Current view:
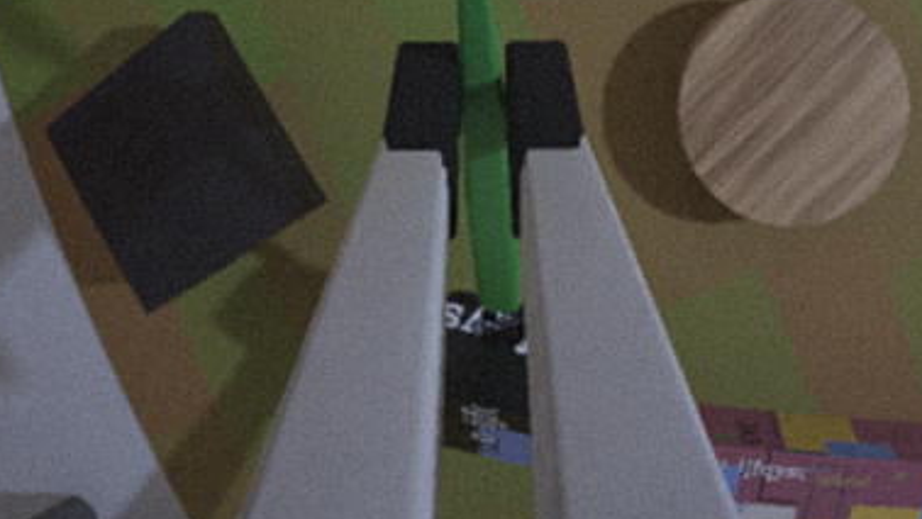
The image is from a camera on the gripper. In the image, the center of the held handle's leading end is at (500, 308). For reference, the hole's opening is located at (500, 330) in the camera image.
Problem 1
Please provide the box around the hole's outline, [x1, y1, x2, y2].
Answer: [474, 314, 527, 346]

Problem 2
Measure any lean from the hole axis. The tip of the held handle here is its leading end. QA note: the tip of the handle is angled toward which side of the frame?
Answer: Right

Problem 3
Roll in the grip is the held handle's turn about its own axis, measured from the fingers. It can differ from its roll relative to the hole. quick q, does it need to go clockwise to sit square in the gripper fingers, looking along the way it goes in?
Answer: no

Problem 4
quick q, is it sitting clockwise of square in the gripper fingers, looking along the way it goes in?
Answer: yes

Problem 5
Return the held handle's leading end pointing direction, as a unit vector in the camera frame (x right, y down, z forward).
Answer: [0.05, 0.65, 0.76]

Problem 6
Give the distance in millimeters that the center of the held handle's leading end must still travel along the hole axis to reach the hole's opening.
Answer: 4.8 mm

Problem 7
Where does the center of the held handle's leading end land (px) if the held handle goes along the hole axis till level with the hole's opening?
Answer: (500, 318)

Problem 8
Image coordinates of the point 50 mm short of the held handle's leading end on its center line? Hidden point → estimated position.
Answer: (488, 159)

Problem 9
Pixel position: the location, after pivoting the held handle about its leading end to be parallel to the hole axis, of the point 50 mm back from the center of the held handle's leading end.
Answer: (510, 163)

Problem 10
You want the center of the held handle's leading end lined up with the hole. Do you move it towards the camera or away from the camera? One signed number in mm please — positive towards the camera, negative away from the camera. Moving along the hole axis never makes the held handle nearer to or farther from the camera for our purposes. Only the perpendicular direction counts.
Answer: 2.4
